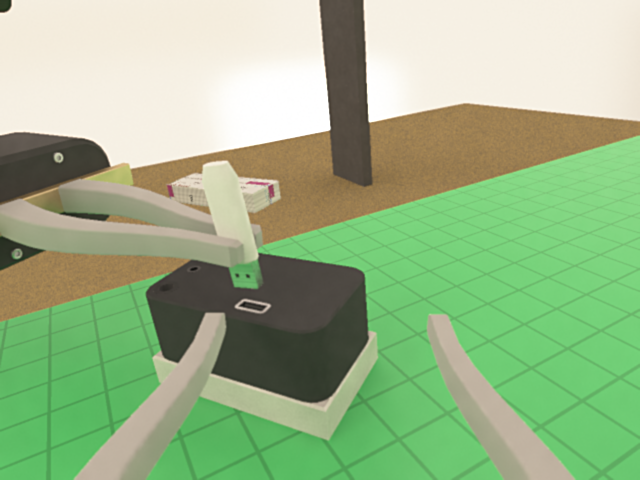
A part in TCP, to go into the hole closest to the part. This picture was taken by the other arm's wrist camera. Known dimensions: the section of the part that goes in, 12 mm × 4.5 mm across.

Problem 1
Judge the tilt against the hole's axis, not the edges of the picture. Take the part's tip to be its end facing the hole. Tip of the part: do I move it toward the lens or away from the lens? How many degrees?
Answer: Away from the lens, 2°
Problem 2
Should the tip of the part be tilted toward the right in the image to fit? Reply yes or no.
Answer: no
